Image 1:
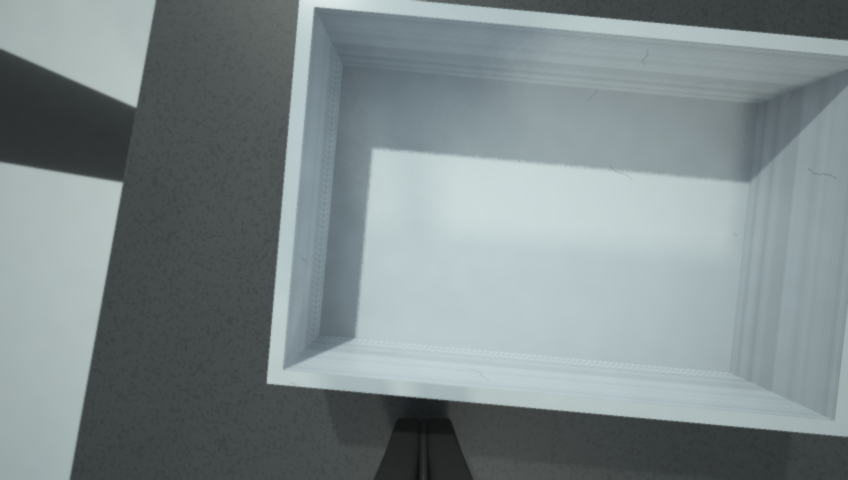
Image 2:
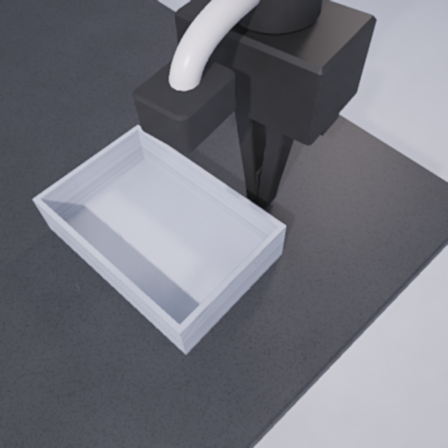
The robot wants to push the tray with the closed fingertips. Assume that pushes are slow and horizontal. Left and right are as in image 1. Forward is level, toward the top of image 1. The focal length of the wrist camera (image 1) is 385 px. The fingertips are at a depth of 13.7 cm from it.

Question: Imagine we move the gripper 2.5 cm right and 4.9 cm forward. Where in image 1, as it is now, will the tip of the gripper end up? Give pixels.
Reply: (494, 304)

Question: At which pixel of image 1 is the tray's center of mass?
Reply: (546, 219)

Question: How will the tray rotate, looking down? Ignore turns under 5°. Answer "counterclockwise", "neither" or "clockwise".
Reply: neither
